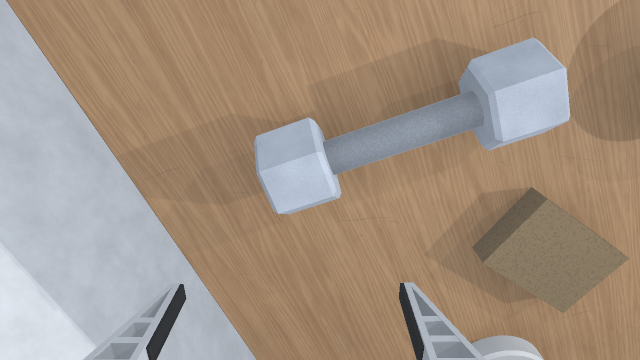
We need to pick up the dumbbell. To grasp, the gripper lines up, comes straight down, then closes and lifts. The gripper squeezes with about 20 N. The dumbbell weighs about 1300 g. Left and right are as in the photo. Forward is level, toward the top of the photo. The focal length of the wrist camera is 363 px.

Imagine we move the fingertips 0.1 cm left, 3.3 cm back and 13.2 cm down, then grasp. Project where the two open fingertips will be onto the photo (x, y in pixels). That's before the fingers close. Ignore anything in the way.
(253, 203) and (356, 202)

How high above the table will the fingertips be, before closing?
2.9 cm

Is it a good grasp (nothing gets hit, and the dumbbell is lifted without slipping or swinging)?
No.
